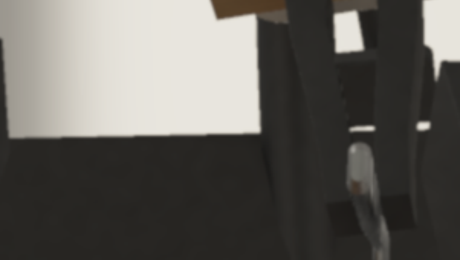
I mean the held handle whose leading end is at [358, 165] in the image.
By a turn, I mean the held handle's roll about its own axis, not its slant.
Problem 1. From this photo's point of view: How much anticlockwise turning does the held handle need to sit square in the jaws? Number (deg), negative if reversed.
9
